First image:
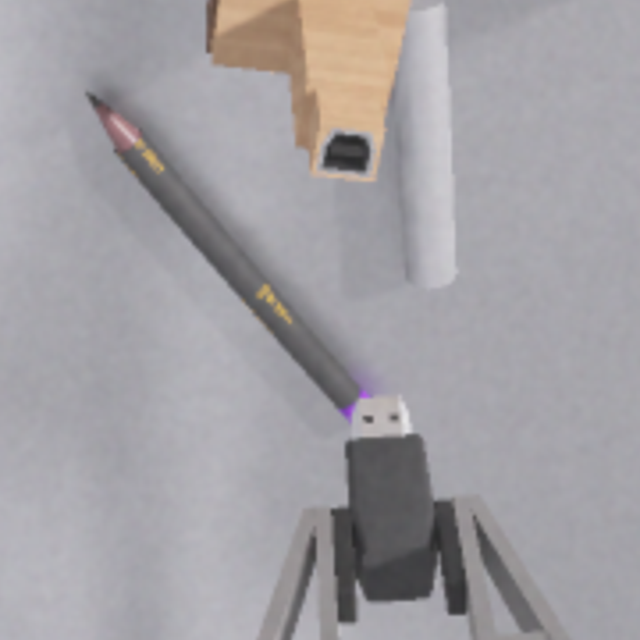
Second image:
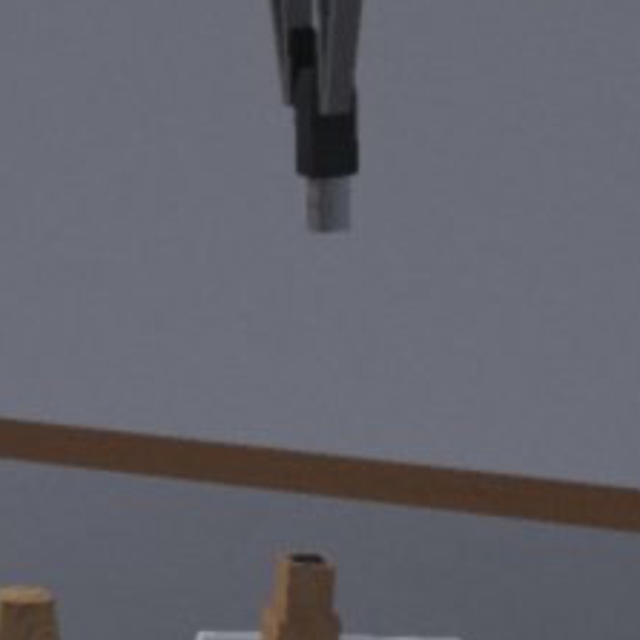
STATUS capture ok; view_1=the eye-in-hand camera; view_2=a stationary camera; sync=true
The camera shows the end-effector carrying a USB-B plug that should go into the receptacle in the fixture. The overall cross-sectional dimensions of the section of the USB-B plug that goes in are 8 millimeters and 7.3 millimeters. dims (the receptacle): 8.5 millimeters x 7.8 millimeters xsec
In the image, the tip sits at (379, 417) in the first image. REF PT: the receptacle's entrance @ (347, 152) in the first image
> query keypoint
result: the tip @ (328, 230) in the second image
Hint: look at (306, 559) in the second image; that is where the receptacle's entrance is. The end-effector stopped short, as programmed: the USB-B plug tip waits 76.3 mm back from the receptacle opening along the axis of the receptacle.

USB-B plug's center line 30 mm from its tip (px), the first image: (395, 552)
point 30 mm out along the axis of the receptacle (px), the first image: (361, 244)
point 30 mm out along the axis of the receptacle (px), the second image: (317, 434)
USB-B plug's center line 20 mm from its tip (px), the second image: (326, 137)
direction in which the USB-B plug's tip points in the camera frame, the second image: [0.06, 0.90, 0.42]
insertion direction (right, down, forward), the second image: [-0.05, 0.93, 0.36]
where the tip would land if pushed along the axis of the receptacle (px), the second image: (300, 561)
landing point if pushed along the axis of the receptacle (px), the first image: (340, 142)
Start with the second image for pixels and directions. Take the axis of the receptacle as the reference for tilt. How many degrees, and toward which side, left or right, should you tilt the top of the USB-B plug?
6 degrees, right
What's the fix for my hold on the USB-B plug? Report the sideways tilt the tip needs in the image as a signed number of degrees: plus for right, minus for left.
-6°
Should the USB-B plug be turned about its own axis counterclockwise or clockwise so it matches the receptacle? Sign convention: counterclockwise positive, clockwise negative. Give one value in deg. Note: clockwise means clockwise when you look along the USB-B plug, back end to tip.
-13
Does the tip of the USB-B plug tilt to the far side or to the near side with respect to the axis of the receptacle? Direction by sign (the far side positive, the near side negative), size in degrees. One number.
+5
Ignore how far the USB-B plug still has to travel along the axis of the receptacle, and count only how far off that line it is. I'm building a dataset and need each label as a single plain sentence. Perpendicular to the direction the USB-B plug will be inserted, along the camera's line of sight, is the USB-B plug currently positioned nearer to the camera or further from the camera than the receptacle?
It is positioned nearer to the camera.
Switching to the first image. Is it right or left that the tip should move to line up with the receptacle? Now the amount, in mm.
right, 1.0 mm
